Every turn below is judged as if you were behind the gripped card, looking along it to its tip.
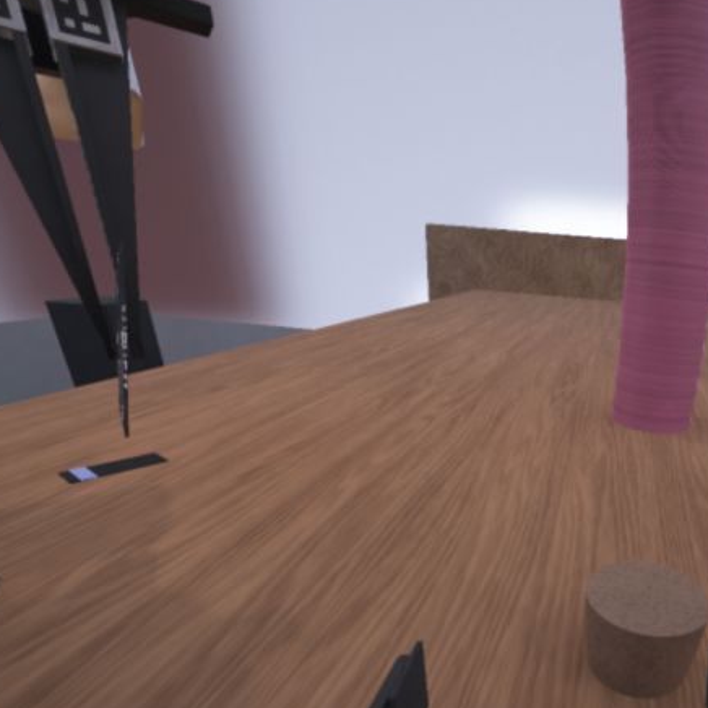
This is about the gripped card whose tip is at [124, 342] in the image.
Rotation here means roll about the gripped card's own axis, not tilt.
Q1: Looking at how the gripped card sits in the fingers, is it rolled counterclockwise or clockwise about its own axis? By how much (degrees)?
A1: counterclockwise, 12 degrees
